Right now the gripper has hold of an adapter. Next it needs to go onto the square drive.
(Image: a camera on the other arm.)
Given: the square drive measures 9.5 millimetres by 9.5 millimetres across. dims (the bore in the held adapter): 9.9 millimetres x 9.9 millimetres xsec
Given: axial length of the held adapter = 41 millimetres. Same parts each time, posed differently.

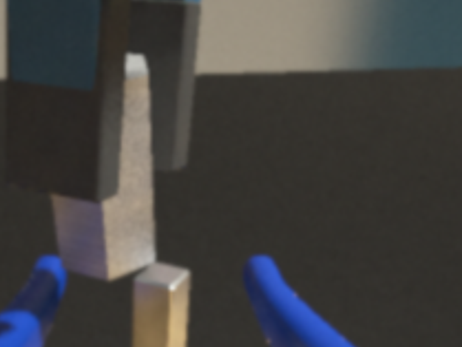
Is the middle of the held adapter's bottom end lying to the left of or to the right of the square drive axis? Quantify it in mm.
12 mm left

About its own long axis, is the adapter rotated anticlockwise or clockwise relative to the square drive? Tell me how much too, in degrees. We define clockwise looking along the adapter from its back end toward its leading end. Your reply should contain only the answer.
1.2 degrees anticlockwise

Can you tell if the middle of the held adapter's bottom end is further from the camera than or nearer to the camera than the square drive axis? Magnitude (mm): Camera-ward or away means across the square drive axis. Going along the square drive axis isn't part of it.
6 mm further
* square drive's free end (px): (162, 273)
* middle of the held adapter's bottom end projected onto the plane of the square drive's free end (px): (107, 259)

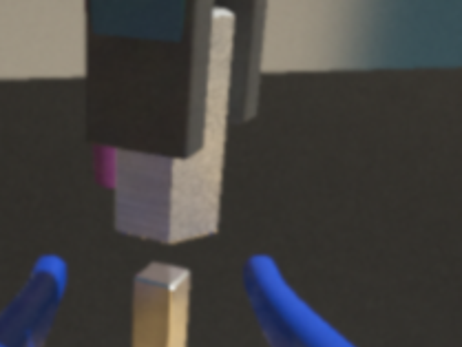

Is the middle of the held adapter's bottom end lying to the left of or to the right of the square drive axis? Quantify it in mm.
0 mm

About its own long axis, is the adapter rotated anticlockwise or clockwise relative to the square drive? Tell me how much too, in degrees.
0.0 degrees

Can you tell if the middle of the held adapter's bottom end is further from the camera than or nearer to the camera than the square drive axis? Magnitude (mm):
0 mm
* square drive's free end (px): (162, 273)
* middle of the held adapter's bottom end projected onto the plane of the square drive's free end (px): (162, 273)

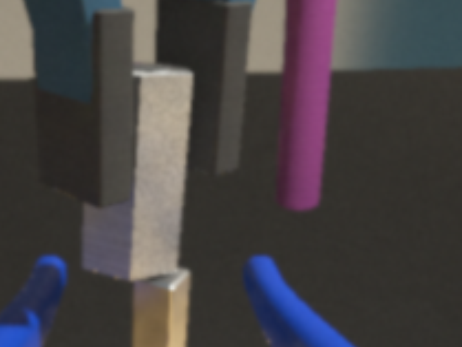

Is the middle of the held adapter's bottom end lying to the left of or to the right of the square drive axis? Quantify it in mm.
7 mm left

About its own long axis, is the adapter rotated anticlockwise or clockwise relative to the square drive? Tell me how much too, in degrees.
0.5 degrees clockwise

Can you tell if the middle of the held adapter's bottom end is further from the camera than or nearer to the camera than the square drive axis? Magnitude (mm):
4 mm further
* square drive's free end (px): (162, 273)
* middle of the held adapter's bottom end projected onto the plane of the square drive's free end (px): (128, 263)

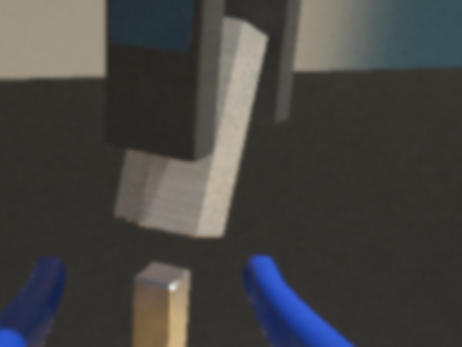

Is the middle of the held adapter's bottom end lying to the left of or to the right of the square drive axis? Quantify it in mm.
1 mm right

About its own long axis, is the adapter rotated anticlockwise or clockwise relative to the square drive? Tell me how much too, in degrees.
22.1 degrees anticlockwise

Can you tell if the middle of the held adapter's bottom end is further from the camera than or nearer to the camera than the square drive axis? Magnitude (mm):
1 mm further
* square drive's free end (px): (162, 273)
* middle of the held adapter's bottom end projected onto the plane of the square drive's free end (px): (165, 271)

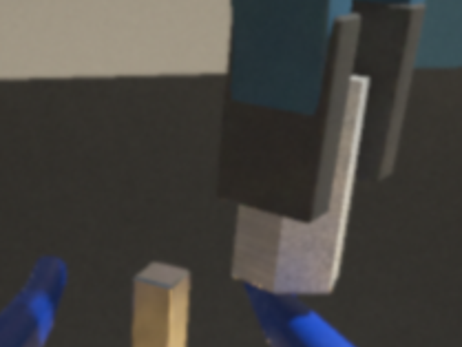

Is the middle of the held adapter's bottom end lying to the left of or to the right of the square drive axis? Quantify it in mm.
26 mm right

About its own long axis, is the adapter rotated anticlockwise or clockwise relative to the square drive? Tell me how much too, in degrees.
25.8 degrees clockwise
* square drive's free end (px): (162, 273)
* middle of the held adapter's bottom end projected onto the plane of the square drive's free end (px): (283, 282)

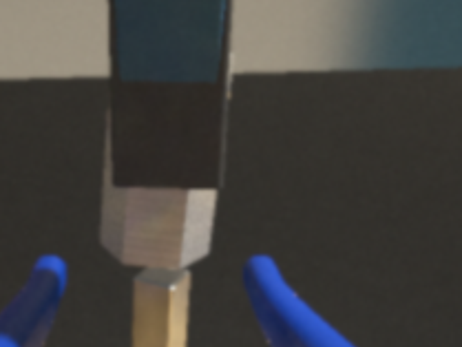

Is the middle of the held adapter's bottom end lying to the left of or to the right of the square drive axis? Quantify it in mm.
2 mm left

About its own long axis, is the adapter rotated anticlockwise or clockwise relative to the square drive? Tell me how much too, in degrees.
22.7 degrees anticlockwise

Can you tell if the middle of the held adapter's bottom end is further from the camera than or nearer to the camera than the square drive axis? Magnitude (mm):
1 mm further
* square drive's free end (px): (162, 273)
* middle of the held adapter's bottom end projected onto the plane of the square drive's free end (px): (152, 271)

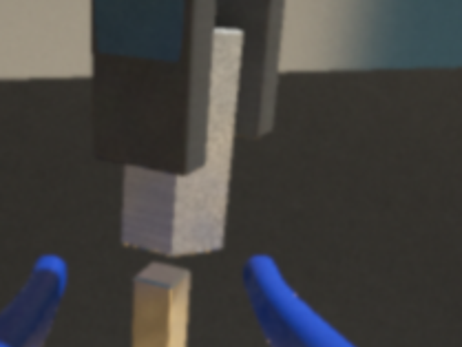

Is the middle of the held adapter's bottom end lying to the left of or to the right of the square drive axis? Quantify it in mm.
2 mm right

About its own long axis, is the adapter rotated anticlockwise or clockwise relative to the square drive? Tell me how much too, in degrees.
5.6 degrees clockwise

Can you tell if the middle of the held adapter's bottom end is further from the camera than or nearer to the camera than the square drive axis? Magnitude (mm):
1 mm nearer
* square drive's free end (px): (162, 273)
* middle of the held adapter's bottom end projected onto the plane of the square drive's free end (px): (169, 275)
